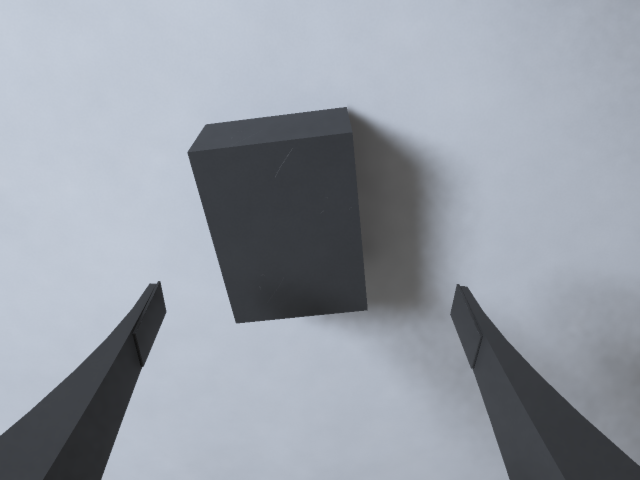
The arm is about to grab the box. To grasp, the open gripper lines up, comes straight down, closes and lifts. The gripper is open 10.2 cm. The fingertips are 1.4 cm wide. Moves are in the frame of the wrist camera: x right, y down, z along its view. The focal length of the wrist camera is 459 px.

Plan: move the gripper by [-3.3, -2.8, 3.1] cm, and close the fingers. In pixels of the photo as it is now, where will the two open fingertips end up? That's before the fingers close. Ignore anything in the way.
[108, 220] and [352, 223]

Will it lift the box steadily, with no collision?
No.

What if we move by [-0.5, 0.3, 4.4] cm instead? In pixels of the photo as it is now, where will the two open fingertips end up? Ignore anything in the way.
[186, 291] and [414, 293]

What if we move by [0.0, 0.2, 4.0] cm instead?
[194, 290] and [427, 292]

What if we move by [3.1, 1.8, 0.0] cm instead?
[252, 348] and [540, 350]

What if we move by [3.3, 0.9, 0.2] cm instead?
[259, 322] and [543, 324]

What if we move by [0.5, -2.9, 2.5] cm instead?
[197, 217] and [447, 220]

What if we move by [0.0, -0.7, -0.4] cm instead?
[159, 277] and [456, 280]

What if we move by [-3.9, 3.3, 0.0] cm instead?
[52, 391] and [343, 392]

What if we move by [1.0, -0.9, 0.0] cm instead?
[193, 269] and [482, 272]
